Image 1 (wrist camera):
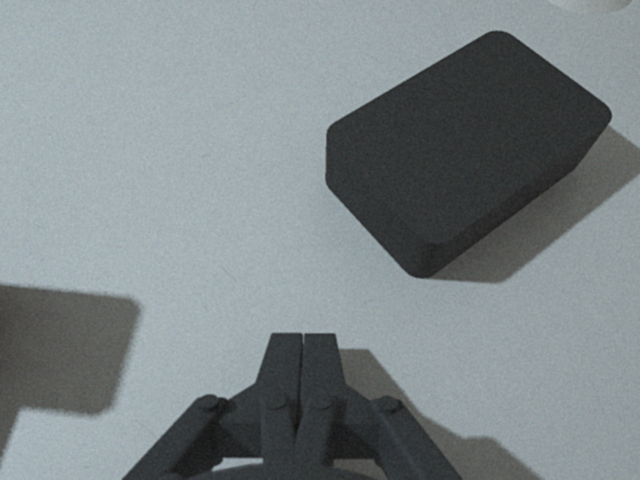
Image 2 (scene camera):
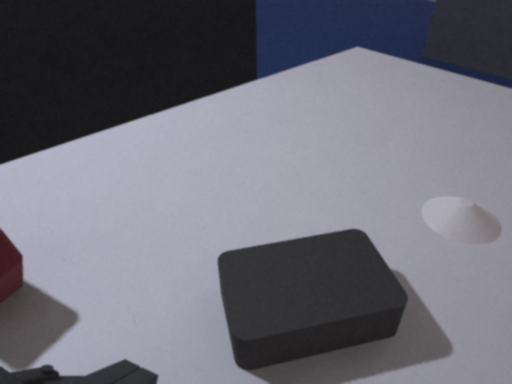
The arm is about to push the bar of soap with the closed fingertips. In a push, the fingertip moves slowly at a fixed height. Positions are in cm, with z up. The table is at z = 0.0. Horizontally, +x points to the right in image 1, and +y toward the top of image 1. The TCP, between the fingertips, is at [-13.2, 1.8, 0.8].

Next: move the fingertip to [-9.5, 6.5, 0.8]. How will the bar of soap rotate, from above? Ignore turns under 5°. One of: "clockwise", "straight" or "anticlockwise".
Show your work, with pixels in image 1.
The push goes from [303, 348] to [416, 210].
In image 1, it goes mostly up.
The center of mass is at [461, 147]. Projected to the push's height, it's at [458, 155].
The push's line passes through the center of mass.
Pushing up, through the center of mass, slides it with almost no turn.
Answer: straight

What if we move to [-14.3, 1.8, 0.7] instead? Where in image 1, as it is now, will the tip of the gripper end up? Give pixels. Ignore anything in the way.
[264, 348]

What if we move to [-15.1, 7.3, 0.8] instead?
[249, 189]
